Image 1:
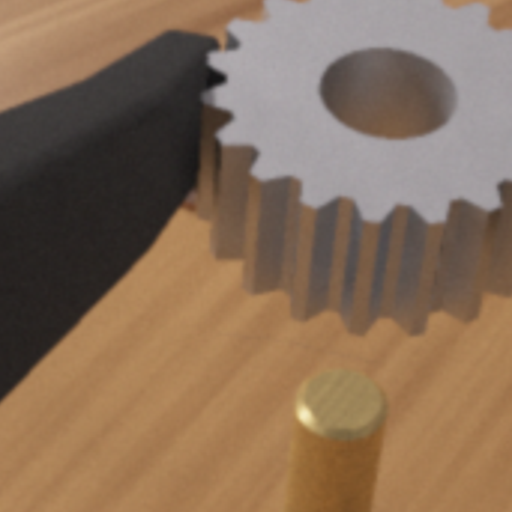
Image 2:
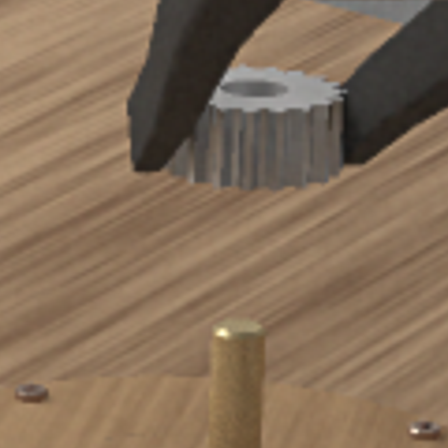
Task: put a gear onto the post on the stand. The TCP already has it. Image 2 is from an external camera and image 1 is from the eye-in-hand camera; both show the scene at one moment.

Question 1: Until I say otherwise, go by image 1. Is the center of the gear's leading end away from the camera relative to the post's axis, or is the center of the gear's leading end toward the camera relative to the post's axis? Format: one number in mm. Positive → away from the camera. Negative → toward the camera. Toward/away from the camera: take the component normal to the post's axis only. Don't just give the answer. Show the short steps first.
Image 1: leading end at (373, 206), post at (342, 398)
Image 2: leading end at (251, 166), post at (239, 325)
Let g be the gap along the axis, d the offset away from image 1's camera, and s the offset to the right in image 1
s ≈ 0.3 mm
In image 1 it looks 17.6 mm out along the axis: 0.64 g + 0.77 d = 17.6
In image 2 it looks 27.8 mm out along the axis: 0.95 g + 0.3 d + 0.09 s = 27.8
Solving: g = 29.9 mm, d = -2.0 mm
Answer: -2.0
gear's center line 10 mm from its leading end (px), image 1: (384, 125)
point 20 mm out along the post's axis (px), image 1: (361, 265)
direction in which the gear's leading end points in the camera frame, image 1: [-0.14, 0.71, 0.69]
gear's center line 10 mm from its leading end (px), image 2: (253, 110)
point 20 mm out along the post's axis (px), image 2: (243, 217)
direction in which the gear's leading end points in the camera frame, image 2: [-0.02, 0.93, 0.36]
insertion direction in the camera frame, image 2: [-0.02, 0.93, 0.36]
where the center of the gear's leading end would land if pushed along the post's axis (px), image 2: (244, 329)
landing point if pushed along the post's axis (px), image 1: (344, 413)
